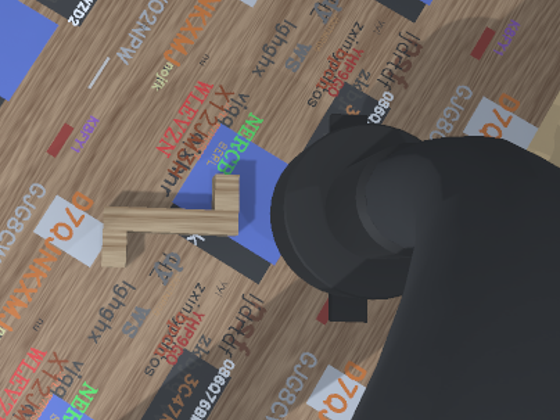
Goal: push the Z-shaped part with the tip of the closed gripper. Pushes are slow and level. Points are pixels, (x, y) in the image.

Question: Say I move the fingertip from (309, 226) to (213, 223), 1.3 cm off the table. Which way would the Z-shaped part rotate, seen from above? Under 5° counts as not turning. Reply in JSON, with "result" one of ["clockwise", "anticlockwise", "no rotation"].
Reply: {"result": "no rotation"}
